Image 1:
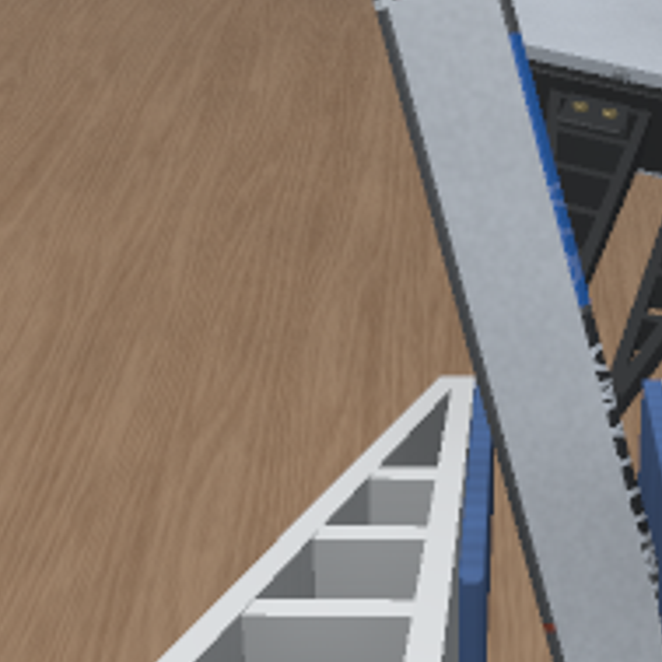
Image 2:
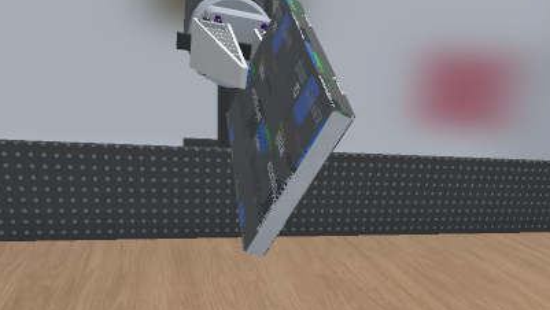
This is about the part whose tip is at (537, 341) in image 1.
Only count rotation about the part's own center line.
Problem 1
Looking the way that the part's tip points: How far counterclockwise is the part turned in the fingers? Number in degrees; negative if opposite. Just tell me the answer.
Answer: +16

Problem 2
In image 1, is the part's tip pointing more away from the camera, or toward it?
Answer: Away

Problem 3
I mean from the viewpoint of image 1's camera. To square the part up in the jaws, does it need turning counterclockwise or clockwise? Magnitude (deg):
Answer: Clockwise, 16°

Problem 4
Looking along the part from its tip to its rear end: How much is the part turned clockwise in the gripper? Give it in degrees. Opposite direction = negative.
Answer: +16

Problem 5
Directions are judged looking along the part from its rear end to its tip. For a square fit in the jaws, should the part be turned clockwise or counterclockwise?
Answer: Clockwise
